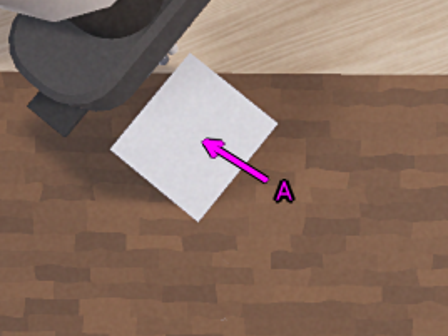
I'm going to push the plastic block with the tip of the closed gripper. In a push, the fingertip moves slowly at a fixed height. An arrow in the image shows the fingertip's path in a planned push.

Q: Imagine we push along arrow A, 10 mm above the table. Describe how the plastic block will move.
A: It slides along with almost no turn.
